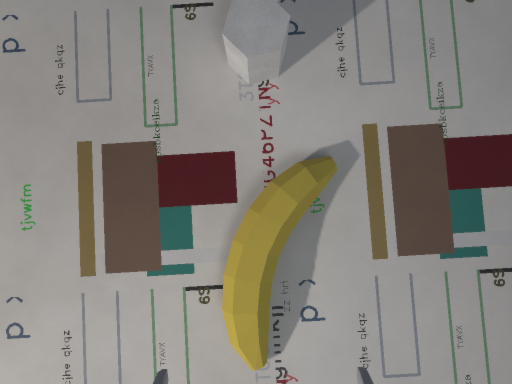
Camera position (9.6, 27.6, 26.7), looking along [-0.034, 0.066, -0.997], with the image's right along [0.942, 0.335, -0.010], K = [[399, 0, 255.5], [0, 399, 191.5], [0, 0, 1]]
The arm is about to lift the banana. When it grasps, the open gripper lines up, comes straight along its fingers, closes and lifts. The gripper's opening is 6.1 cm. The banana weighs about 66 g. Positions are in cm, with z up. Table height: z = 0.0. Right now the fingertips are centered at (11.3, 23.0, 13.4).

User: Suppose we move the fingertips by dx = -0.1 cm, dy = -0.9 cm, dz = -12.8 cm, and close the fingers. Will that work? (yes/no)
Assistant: yes
